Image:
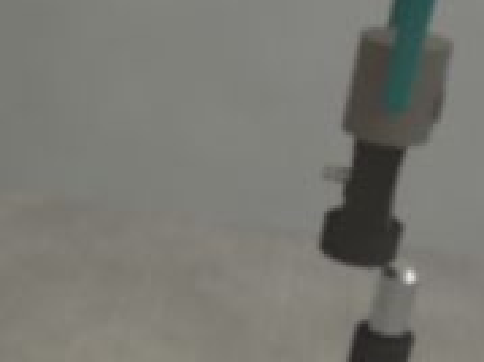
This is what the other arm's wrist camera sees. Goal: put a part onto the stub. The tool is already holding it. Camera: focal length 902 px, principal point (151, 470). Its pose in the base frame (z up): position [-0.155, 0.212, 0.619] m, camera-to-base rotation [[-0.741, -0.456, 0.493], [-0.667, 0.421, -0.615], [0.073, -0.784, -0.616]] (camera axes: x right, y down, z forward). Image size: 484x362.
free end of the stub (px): (402, 265)
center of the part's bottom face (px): (356, 251)
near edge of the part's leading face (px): (352, 266)
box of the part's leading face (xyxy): [318, 236, 395, 268]
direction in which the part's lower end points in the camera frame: [-0.08, 0.79, 0.61]
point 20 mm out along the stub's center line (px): (420, 196)
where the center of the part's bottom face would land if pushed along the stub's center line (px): (354, 262)

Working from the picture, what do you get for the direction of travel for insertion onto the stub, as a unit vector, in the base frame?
[0.00, 0.00, -1.00]

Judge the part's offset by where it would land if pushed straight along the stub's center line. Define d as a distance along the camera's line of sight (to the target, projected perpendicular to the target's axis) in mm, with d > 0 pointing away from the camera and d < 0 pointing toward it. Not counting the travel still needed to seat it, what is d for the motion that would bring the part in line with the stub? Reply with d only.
4.0

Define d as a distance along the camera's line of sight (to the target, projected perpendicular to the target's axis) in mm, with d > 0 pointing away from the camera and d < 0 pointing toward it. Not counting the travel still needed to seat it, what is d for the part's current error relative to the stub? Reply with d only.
-4.0

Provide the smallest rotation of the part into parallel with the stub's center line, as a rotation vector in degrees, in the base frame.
[-1, 0, 0]

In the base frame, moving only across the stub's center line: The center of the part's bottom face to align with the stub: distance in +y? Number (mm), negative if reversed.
-9.1
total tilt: 1°
